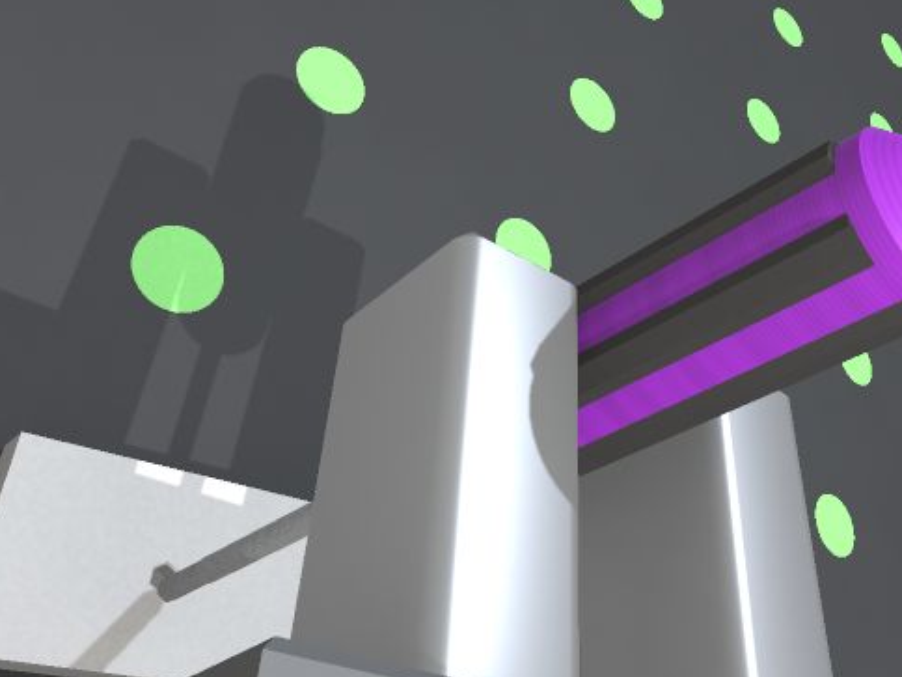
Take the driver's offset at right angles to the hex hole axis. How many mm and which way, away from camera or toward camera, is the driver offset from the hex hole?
1 mm toward the camera.
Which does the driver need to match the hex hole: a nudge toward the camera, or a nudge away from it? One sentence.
It needs a nudge away from the camera.
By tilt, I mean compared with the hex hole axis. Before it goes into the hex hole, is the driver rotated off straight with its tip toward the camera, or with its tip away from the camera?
It's rotated with its tip toward the camera.
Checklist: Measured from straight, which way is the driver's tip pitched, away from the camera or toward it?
The tip is pitched 6.3° toward the camera.
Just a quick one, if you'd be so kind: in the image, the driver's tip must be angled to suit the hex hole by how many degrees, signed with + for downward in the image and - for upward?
-2.6°
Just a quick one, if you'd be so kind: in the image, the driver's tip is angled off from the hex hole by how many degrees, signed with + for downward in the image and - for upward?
+2.6°
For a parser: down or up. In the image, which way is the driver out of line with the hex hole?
down
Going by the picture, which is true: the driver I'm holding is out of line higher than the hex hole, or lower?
lower
